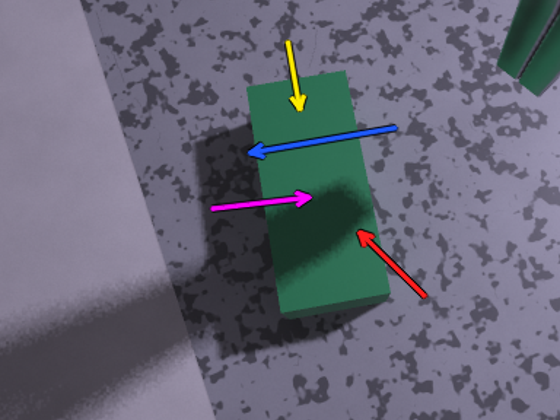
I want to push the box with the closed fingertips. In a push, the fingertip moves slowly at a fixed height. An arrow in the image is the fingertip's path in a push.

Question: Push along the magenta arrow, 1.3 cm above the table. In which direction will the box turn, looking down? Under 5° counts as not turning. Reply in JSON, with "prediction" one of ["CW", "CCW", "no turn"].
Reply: {"prediction": "no turn"}
